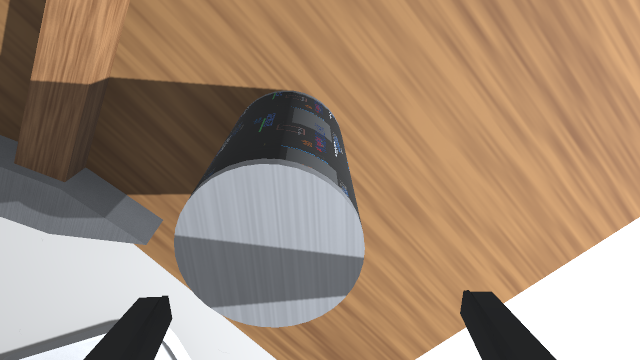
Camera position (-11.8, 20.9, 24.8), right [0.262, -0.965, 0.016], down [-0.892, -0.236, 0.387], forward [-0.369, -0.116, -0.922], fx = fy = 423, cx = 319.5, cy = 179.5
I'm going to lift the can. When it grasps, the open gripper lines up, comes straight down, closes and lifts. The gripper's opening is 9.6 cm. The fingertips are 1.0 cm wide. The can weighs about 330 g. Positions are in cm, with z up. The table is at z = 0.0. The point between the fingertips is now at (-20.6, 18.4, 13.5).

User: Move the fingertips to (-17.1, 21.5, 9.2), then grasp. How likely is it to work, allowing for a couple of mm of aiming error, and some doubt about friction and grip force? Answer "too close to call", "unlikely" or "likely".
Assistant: unlikely
